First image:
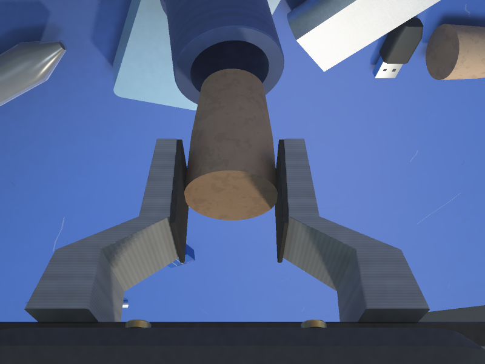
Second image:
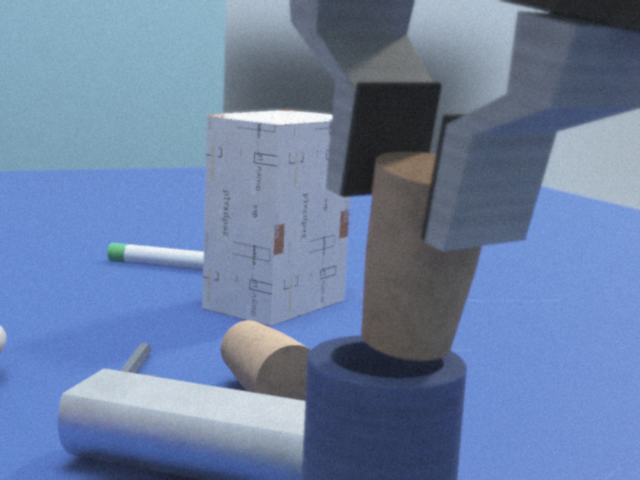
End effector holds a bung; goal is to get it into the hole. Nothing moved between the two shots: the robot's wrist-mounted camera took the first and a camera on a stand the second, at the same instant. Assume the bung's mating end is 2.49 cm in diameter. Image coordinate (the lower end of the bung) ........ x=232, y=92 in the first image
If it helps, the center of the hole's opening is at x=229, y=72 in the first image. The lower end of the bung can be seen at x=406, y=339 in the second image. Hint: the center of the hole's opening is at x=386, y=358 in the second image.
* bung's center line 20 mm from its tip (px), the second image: x=421, y=257
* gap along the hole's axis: 3.7 mm
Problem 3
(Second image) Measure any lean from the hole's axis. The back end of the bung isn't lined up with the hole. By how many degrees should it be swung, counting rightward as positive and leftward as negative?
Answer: -5.7°
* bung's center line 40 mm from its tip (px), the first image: x=231, y=196
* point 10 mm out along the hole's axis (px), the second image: x=389, y=315
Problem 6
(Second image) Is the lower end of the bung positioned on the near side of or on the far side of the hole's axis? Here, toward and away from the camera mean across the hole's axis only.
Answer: far side
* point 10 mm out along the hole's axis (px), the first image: x=234, y=94
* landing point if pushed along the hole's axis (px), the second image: x=405, y=354
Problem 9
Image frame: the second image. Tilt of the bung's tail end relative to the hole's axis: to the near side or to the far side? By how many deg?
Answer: near side, 7.2 degrees
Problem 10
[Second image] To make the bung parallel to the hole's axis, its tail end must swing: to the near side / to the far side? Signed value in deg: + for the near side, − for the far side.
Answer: -7.2
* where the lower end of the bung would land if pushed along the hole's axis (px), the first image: x=231, y=84
